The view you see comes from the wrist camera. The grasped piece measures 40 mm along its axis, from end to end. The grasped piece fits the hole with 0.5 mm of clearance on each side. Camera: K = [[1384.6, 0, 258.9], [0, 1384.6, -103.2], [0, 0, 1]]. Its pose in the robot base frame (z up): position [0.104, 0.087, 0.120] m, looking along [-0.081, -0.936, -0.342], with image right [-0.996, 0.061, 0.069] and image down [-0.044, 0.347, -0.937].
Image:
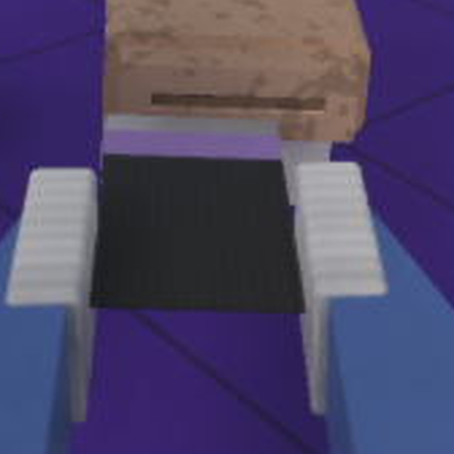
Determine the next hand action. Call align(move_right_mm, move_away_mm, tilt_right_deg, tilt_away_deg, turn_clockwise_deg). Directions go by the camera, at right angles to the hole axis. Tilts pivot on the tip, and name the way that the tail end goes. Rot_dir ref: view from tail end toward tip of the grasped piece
align(5.8, 0.9, 0, 3, 0)

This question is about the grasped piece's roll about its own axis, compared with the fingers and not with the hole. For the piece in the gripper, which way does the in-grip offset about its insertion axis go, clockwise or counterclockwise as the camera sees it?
clockwise

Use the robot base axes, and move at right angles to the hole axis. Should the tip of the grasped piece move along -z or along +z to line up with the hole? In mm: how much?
-z, 0.2 mm

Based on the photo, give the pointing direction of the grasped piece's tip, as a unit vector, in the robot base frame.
[0.00, -1.00, -0.06]

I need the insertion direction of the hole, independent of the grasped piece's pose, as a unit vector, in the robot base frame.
[0.00, -1.00, 0.00]

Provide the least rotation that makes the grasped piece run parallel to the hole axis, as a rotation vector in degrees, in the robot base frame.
[-3, 0, 0]

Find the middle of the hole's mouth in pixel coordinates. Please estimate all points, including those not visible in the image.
(238, 103)

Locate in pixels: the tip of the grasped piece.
(192, 119)

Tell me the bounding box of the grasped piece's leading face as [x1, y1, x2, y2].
[109, 114, 273, 124]

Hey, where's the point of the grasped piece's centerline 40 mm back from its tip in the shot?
(198, 308)

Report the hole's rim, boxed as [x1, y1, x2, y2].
[151, 95, 324, 112]

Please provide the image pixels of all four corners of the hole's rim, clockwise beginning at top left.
(152, 95), (324, 100), (323, 112), (151, 106)

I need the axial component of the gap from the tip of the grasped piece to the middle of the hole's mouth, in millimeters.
4.7 mm

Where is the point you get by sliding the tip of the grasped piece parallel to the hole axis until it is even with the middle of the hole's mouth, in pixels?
(191, 100)
